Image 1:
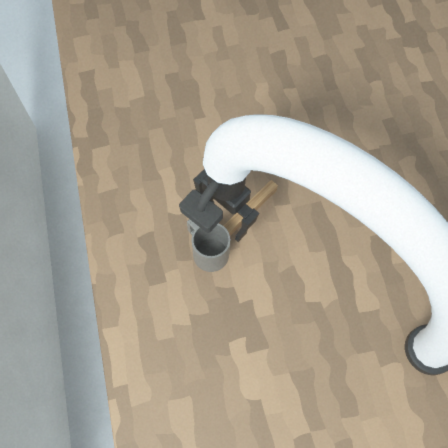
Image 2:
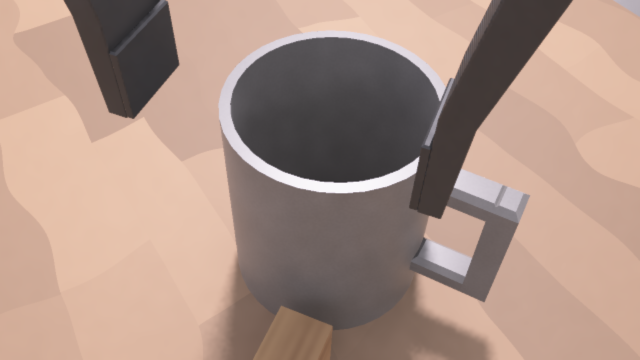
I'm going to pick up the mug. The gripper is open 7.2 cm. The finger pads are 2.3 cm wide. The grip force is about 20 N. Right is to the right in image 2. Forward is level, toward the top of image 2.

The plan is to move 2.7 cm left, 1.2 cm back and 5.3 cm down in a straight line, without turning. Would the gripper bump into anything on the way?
No
